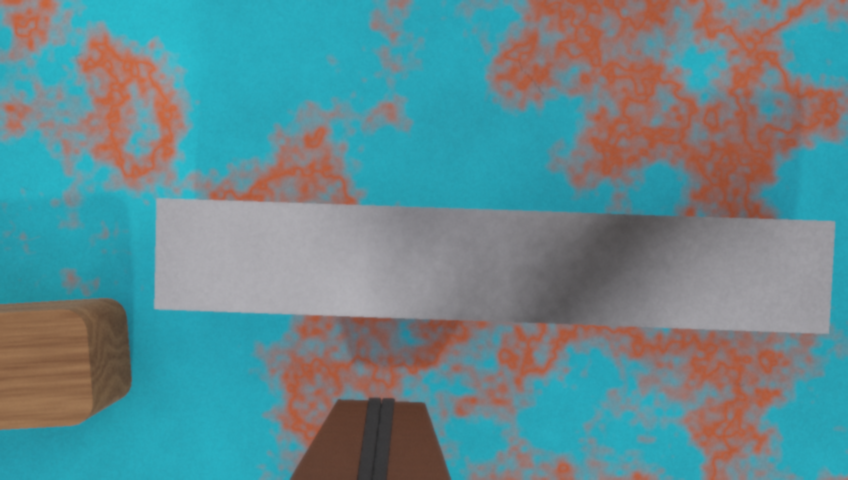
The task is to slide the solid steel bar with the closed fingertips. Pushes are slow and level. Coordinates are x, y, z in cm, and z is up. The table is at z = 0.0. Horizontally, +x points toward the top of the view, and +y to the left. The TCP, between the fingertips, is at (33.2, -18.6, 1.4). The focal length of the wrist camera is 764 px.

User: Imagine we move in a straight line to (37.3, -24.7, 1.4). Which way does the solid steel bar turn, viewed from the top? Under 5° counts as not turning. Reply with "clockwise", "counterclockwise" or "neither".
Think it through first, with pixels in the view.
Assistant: The push goes from (382, 420) to (694, 213).
In the view, it goes mostly right.
The center of mass is at (487, 261).
The push's line passes below the center of mass.
Pushing right, below the center of mass, turns it counterclockwise.
Answer: counterclockwise
